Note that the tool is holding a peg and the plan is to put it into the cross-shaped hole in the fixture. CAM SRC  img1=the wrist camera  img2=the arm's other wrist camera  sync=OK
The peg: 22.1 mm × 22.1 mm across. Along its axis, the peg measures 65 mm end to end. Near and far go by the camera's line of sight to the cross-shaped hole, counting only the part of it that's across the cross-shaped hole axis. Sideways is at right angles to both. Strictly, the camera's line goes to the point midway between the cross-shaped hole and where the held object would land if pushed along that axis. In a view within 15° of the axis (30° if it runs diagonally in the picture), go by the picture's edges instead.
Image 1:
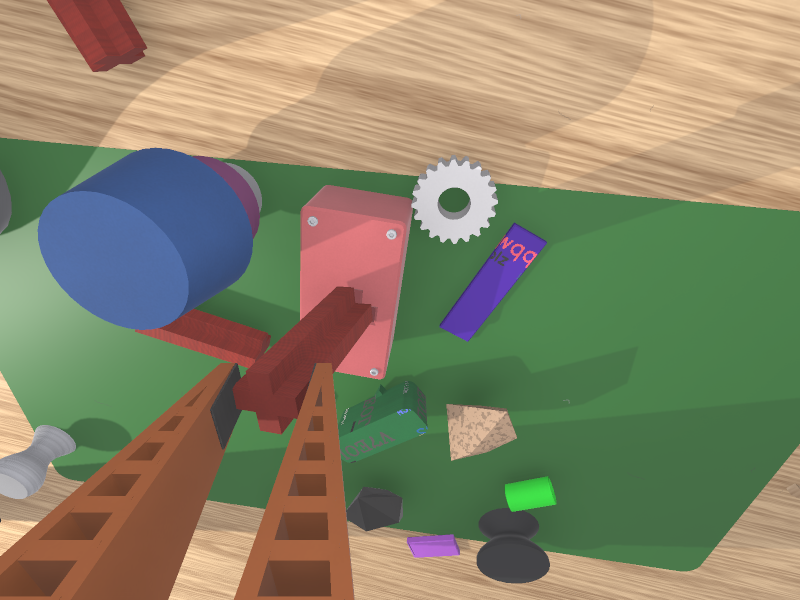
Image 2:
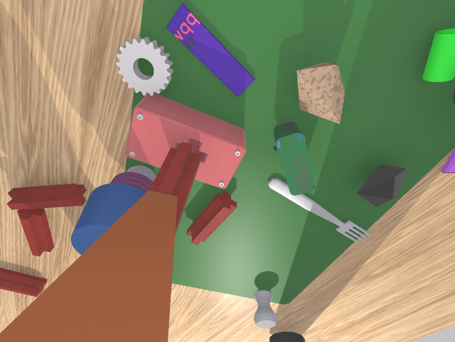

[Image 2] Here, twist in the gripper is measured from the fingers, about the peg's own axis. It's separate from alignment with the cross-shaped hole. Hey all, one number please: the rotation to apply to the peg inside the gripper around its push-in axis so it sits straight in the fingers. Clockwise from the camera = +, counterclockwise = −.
3°
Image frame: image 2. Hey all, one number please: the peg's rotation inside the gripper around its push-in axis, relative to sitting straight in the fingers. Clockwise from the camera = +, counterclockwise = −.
-3°
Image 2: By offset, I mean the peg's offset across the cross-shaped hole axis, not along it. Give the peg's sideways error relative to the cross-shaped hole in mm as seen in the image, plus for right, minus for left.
-3.2 mm
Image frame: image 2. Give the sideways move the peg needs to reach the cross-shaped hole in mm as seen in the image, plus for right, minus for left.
+3.2 mm
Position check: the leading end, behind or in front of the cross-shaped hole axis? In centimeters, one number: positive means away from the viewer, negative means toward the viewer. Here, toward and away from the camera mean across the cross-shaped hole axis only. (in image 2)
-0.01
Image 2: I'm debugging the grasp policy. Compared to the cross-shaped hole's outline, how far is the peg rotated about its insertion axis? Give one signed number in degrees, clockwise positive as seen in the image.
-12°
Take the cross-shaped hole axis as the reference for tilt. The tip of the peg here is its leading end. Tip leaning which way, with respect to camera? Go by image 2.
Toward the camera.
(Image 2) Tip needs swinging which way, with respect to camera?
Away from the camera.
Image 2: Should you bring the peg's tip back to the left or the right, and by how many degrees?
The left, 4°
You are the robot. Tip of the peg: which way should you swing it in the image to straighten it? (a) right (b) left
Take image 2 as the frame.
b
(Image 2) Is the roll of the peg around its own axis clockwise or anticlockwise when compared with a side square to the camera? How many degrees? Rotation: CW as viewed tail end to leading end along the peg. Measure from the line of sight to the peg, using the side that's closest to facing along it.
Anticlockwise, 13°
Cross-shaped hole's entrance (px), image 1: (349,311)
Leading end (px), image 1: (348,310)
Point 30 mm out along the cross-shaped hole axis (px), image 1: (332,353)
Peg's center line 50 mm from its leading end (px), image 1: (289,375)
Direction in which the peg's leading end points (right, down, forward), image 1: [0.28, -0.41, 0.87]
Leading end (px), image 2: (185,154)
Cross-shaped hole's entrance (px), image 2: (190,153)
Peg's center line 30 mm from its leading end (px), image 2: (173,185)
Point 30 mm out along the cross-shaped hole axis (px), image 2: (184,178)
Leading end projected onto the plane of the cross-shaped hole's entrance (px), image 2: (186,152)
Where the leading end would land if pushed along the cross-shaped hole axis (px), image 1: (350,305)
